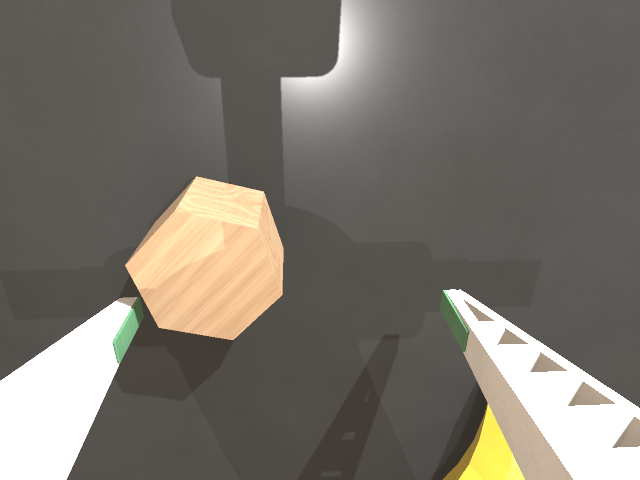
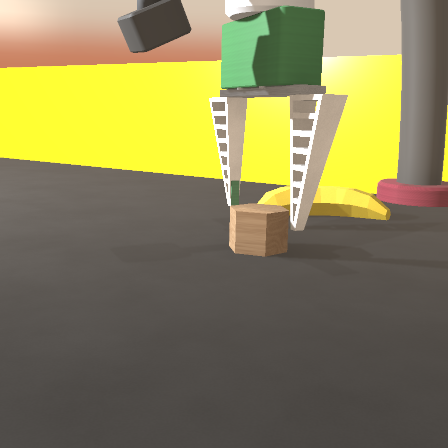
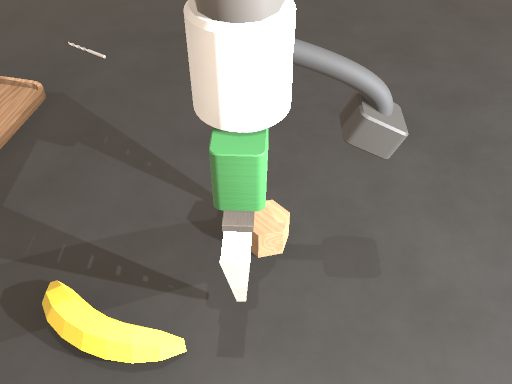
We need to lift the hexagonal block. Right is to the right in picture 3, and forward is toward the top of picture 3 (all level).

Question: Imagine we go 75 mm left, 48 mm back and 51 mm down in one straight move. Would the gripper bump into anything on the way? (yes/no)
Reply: yes
